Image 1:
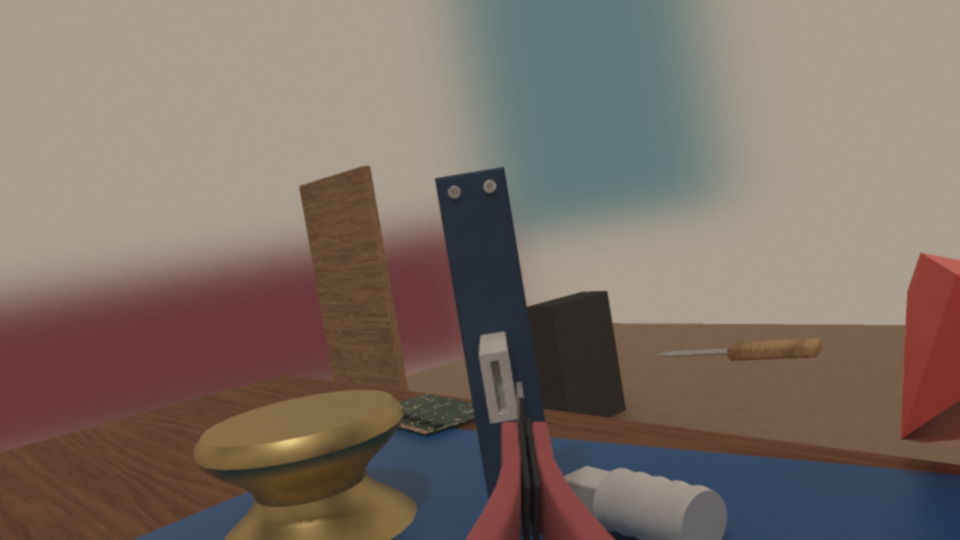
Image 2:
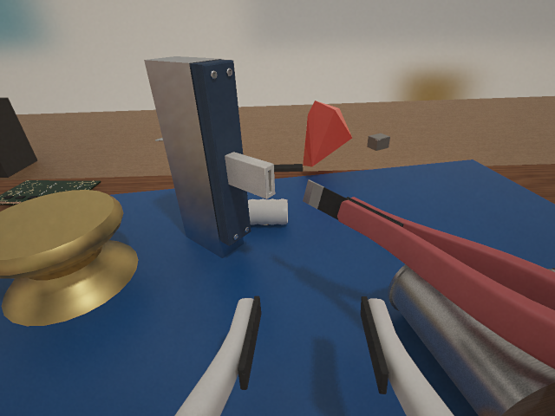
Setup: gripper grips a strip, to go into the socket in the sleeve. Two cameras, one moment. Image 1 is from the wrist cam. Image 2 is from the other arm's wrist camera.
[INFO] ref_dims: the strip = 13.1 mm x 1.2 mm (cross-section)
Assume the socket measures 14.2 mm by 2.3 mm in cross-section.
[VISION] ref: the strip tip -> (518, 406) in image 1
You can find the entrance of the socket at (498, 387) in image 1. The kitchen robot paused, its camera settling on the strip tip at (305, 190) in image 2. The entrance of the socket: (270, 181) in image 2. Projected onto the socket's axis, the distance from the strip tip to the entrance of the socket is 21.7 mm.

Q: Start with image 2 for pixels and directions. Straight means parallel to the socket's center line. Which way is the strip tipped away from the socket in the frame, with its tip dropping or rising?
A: rising

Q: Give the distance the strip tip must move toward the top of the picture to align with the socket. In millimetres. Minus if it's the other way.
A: -1.8

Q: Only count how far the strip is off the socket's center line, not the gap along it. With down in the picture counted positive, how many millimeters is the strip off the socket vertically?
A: -1.8 mm

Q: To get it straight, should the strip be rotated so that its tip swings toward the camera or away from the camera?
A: Away from the camera

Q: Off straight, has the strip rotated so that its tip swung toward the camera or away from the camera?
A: Toward the camera

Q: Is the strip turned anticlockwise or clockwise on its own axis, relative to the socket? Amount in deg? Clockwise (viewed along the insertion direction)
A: 9° clockwise

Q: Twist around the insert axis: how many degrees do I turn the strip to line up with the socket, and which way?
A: 9°, counterclockwise

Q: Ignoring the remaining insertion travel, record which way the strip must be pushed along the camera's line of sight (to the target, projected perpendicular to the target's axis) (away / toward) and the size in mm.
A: Toward, 4.3 mm

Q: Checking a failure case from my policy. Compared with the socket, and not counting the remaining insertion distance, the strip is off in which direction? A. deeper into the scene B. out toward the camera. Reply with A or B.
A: A
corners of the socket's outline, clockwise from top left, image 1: (490, 362), (498, 361), (507, 411), (498, 413)
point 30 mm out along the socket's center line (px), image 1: (500, 415)
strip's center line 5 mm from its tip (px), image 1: (519, 415)
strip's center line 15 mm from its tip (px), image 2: (328, 202)
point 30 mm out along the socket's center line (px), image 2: (313, 196)
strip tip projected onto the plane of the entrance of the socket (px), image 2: (275, 180)
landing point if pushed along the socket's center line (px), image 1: (515, 387)

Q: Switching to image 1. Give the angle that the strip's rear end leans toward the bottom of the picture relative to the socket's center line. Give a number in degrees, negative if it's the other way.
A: 9

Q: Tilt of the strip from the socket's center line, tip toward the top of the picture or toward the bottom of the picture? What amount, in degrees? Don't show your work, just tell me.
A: 9° up
